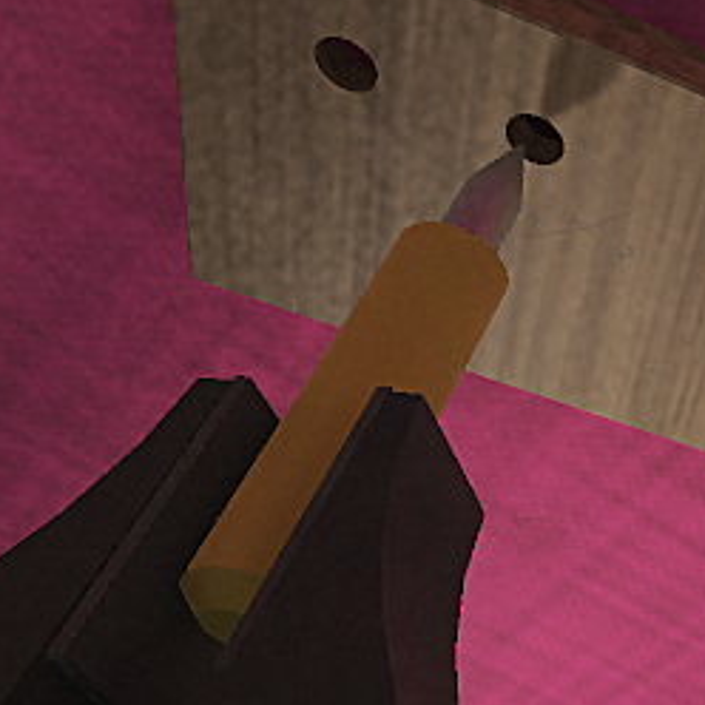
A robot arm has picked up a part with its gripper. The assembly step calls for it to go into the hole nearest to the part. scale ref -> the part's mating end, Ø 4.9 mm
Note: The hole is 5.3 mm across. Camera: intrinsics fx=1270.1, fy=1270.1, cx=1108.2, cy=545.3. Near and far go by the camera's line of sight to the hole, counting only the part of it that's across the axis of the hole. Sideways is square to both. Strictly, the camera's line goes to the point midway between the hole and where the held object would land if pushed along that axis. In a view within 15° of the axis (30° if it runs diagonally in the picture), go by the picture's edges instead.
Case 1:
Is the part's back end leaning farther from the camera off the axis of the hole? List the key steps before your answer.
If it were straight, the part would be seen about 39° from end-on
It's seen about 43° from end-on
Its back end leans 43 - 39 = 4° farther from the camera, so its tip points closer to the camera
Answer: Yes

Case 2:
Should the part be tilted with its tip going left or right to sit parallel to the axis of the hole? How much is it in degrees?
2° right

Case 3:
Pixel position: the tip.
[521, 148]

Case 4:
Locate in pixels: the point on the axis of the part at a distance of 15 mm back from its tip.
[461, 250]

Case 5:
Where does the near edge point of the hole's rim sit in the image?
[547, 121]

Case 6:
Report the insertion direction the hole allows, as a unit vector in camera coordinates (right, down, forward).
[0.03, -0.73, 0.68]

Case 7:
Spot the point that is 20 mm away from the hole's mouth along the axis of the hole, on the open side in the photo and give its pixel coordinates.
[454, 262]

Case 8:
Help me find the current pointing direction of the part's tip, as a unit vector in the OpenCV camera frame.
[0.05, -0.78, 0.62]

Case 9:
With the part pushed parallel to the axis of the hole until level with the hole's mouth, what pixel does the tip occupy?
[528, 136]
